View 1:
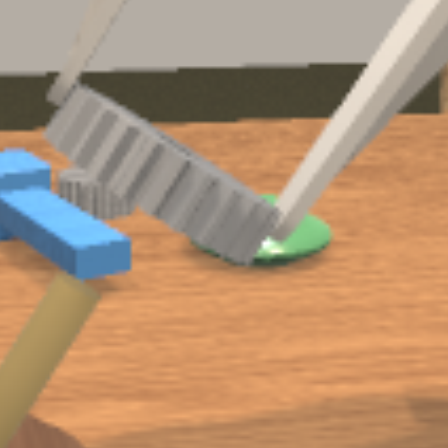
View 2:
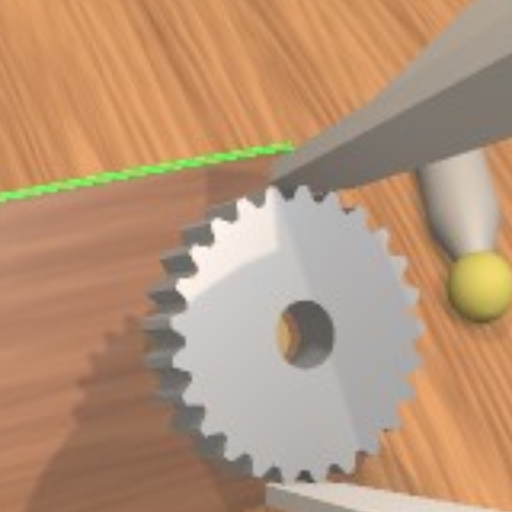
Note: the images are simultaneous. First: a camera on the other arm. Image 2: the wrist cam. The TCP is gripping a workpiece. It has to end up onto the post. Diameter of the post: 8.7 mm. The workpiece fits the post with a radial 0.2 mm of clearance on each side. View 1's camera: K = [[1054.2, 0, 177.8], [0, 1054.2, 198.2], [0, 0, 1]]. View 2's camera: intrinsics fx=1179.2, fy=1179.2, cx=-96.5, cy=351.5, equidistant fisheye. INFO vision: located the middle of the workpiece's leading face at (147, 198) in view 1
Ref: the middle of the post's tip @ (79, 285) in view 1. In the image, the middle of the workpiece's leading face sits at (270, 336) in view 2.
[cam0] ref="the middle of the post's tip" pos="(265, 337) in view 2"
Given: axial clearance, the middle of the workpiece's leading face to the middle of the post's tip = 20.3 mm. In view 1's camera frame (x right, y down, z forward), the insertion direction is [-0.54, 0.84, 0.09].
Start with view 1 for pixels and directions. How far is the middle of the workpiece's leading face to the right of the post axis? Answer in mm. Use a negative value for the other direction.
+1.8
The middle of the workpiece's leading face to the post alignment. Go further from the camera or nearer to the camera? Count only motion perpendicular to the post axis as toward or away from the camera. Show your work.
View 1: leading end at (147, 198), post at (79, 285)
View 2: leading end at (270, 336), post at (265, 337)
Let g be the gap along the axis, d the offset away from view 1's camera, and s the offset to the right in view 1
s ≈ 1.8 mm
In view 1 it looks 17.8 mm out along the axis: 0.98 g + 0.21 d = 17.8
In view 2 it looks 0.7 mm out along the axis: 0.48 g + 0.86 d - 0.16 s = 0.7
Solving: g = 20.4 mm, d = -10.2 mm
Answer: further
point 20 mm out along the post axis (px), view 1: (141, 188)
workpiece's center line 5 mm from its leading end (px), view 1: (164, 172)
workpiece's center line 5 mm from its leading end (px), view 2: (288, 335)
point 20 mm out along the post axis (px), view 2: (332, 333)
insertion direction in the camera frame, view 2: [-0.19, 0.02, 0.98]
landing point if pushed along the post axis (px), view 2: (207, 340)
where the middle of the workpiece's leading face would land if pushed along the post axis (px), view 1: (81, 302)
